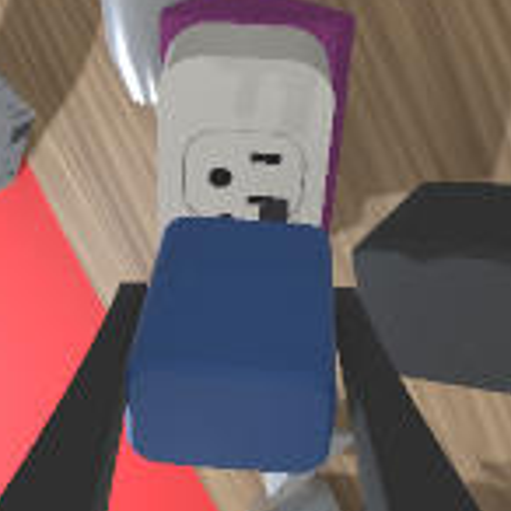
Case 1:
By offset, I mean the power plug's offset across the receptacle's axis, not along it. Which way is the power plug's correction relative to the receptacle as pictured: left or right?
Left
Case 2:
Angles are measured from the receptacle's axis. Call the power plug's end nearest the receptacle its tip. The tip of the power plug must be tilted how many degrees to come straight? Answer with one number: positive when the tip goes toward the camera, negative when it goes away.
+4.1°
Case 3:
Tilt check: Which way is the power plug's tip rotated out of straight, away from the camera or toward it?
The tip is rotated 4.1° away from the camera.
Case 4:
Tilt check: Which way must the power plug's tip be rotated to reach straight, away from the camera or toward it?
The tip must be rotated 4.1° toward the camera.
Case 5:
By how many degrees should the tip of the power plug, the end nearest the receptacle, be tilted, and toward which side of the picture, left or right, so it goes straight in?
2.4° to the left
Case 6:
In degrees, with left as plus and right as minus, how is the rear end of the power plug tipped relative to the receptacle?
+2.4°
